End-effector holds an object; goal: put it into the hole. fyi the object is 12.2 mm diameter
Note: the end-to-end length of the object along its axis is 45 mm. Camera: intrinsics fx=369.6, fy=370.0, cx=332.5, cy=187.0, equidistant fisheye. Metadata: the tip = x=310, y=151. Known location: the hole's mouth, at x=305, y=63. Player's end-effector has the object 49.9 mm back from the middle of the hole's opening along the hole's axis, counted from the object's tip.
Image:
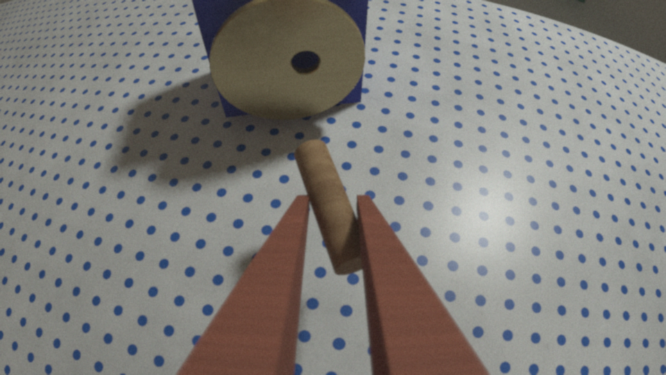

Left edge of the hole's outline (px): x=291, y=65
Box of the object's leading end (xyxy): [294, 139, 326, 162]
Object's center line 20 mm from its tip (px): x=327, y=196
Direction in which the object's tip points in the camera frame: [-0.31, -0.79, 0.52]
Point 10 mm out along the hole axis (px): x=307, y=77
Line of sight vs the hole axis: 38 degrees
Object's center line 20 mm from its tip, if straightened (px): x=317, y=199
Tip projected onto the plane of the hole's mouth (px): x=299, y=64

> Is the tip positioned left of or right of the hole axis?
Left

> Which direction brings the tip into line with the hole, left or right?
Right

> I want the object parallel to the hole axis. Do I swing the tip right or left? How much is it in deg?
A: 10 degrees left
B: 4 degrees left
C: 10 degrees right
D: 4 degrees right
C

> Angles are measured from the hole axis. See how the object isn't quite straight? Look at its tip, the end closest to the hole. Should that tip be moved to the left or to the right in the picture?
Right

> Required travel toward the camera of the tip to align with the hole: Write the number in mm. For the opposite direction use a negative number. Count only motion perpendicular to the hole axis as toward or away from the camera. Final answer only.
0
